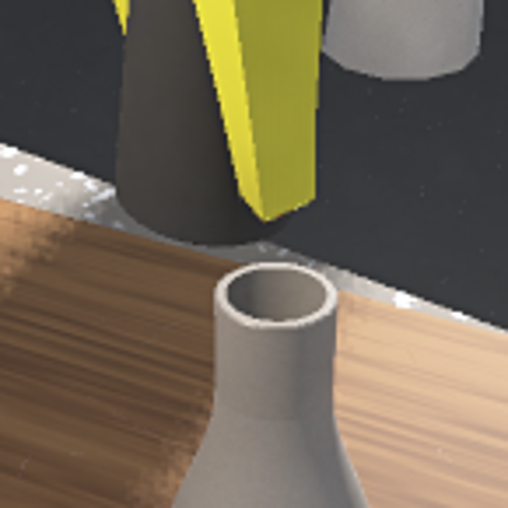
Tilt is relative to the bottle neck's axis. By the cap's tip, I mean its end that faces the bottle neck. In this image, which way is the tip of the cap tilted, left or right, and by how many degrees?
Left, 7.0 degrees

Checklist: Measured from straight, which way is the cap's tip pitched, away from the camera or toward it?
The tip is pitched 3.1° away from the camera.

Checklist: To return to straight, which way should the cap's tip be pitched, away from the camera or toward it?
The tip should be pitched 3.1° toward the camera.

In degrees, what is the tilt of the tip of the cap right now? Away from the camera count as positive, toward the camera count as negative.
+3.1°

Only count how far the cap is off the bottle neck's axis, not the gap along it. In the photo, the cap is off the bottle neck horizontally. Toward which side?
The left side

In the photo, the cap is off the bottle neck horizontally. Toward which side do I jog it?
The right side

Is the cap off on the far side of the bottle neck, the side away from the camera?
No

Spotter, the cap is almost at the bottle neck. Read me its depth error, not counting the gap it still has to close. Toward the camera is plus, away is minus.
+4.7 mm
